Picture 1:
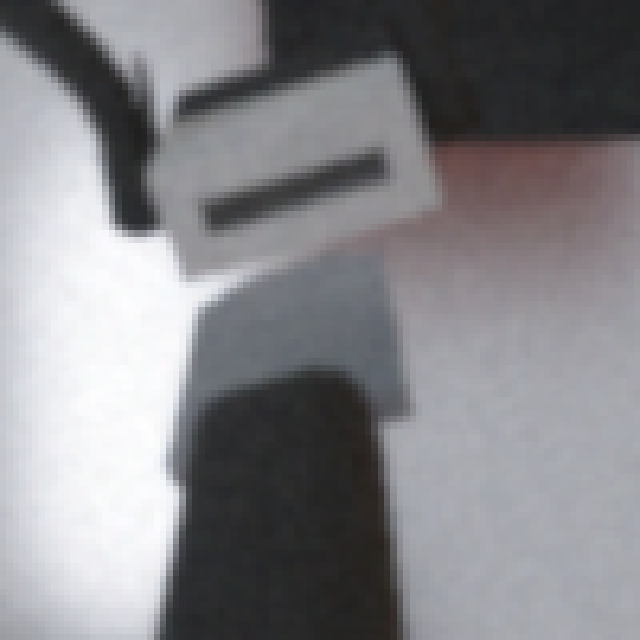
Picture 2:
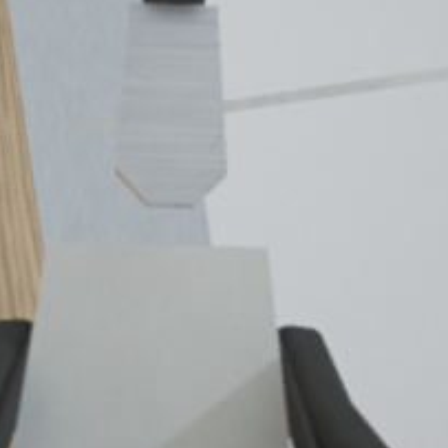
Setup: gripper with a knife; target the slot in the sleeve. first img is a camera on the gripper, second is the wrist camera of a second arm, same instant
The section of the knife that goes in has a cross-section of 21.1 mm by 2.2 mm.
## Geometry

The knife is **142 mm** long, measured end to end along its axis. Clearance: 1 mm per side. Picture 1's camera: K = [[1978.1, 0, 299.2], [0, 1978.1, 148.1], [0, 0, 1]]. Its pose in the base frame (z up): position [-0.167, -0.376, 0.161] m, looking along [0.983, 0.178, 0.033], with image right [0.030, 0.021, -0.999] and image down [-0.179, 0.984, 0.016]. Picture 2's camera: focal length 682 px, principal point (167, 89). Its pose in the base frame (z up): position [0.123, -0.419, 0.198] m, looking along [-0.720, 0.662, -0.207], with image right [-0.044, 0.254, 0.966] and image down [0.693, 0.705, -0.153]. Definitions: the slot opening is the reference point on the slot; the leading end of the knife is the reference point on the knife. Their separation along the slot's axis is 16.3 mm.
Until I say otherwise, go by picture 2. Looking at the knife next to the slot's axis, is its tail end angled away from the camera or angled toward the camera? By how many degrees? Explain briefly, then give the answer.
Tip at (169, 206)
50 mm back along its center line: (173, 30)
If it were straight, that would be at (172, 30)
The difference has a component of 0.3 px away from the camera
At about 3.4 px/mm, that's 0.3 / 3.4 = 0.1 mm
Its tail end leans asin(0.1 / 50) = 0° that way
So: 0 degrees

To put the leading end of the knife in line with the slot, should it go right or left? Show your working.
Tip at (169, 206), slot at (157, 270)
Gap along the axis ≈ 16.3 mm
Pushed straight in, it lands at (168, 288)
Its miss has a component of 12.2 px right
Scale that way ≈ 6.29 px/mm
Offset = 12.2 / 6.29 = 1.9 mm
So: left

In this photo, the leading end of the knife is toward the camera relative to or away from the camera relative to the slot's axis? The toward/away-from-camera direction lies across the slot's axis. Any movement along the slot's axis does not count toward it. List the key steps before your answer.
Tip at (169, 206), slot at (157, 270)
Gap along the axis ≈ 16.3 mm
Pushed straight in, it lands at (168, 288)
Its miss has a component of 17.7 px away from the camera
Scale that way ≈ 3.38 px/mm
Offset = 17.7 / 3.38 = 5.2 mm
So: away

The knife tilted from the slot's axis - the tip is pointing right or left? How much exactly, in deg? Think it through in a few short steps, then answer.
Tip at (169, 206)
50 mm back along its center line: (173, 30)
If it were straight, that would be at (172, 30)
The difference has a component of 1.5 px right
At about 4.3 px/mm, that's 1.5 / 4.3 = 0.3 mm
Its tail end leans asin(0.3 / 50) = 0° that way
So: 0 degrees
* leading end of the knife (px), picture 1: (292, 269)
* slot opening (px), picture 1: (295, 191)
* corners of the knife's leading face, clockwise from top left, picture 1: (256, 275), (325, 254), (328, 263), (259, 284)
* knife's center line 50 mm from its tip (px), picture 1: (288, 407)
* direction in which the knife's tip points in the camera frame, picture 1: [0.00, -0.18, 0.98]
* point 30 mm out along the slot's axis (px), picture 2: (160, 129)
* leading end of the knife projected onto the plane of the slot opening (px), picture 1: (292, 237)
